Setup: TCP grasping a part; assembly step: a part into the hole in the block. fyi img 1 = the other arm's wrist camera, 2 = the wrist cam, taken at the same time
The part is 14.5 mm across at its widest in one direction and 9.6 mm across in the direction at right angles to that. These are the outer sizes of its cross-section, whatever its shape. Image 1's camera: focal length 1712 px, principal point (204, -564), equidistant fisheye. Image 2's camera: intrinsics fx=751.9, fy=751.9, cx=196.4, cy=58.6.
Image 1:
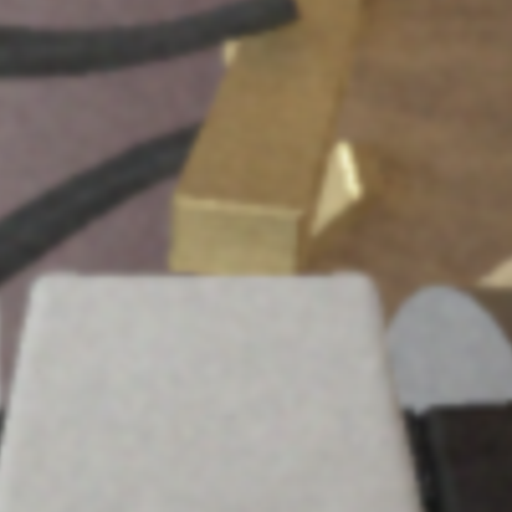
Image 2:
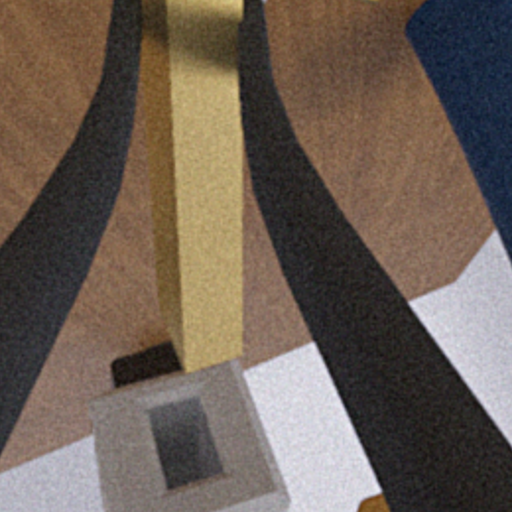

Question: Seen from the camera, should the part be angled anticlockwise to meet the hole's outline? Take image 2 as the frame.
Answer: No
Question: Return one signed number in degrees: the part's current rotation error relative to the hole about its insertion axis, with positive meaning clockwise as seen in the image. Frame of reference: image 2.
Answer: -2.9
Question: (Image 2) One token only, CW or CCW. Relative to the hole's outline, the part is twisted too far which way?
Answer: CCW
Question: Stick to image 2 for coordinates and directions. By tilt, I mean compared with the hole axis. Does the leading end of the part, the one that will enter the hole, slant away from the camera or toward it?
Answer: toward
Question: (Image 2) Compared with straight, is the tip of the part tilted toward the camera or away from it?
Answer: The tip is tilted 9.0° toward the camera.
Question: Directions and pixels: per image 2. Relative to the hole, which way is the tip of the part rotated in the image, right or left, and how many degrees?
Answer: Right, 2.6 degrees
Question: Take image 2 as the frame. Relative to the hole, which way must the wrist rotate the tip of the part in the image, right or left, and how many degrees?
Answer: Left, 2.6 degrees
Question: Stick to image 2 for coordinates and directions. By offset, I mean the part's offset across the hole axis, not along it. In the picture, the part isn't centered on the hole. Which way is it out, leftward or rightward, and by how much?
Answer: Rightward, 2.3 mm
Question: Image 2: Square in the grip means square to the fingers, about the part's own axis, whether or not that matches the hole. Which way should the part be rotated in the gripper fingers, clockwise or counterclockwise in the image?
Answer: Clockwise
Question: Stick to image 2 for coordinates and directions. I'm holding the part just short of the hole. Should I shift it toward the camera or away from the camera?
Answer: I should shift it toward the camera.
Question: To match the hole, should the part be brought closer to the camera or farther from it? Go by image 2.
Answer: Closer
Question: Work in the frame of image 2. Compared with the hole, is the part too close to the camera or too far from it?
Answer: Too far
